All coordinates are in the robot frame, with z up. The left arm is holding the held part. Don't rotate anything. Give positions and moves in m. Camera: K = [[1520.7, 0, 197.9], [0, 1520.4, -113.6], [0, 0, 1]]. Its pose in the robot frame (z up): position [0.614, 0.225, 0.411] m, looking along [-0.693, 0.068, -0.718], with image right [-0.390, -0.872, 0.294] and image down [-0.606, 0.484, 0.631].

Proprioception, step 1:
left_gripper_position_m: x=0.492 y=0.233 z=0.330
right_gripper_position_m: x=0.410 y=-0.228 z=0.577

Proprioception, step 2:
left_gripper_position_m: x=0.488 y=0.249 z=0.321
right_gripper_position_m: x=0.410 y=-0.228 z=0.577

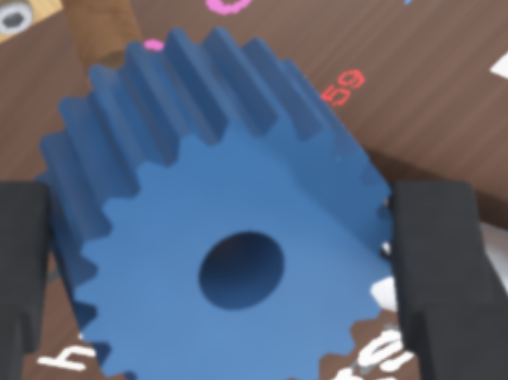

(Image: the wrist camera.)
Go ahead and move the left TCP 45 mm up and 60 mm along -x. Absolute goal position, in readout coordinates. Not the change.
x=0.428 y=0.249 z=0.366
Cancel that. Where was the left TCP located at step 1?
x=0.492 y=0.233 z=0.330
